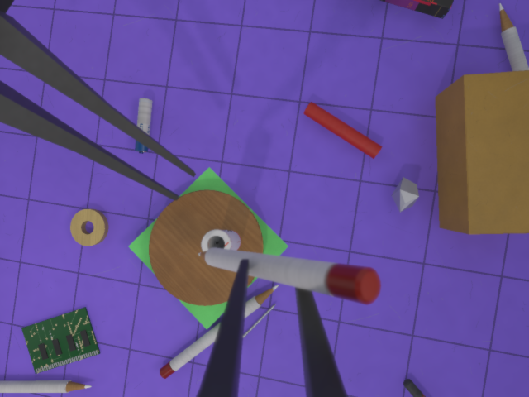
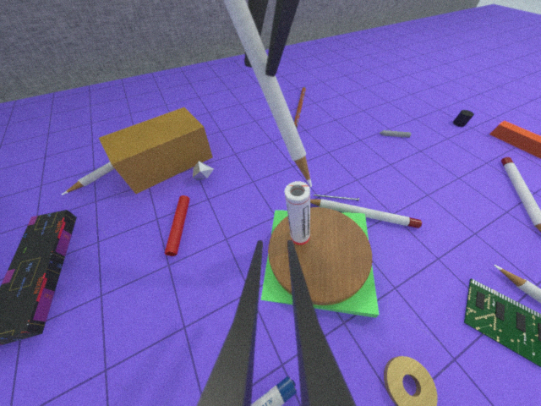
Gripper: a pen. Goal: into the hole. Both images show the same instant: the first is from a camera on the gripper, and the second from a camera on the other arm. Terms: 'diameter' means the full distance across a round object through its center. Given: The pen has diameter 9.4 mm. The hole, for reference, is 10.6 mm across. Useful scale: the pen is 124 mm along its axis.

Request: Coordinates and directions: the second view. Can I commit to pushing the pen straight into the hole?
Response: No. Swing the pen's back end 20° right and 26° to the near side, pivoting on its leading end. Shift the pen 9.4 mm left and 3.1 mm to the far side. Then guide it straight in.
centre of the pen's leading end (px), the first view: (198, 254)
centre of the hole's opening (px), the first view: (216, 244)
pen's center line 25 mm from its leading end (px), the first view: (216, 257)
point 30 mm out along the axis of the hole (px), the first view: (206, 246)
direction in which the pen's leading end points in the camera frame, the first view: [-0.52, 0.07, 0.85]
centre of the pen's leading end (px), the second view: (311, 186)
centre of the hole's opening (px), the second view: (297, 190)
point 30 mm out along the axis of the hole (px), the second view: (295, 157)
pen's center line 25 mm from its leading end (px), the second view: (296, 151)
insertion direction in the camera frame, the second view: [0.14, 0.60, 0.79]
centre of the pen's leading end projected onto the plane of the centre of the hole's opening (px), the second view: (311, 193)
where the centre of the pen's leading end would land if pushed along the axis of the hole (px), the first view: (201, 253)
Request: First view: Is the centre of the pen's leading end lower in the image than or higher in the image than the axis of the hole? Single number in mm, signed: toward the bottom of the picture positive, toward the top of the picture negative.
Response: 5.1
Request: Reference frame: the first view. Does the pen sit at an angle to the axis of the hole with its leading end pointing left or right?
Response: left
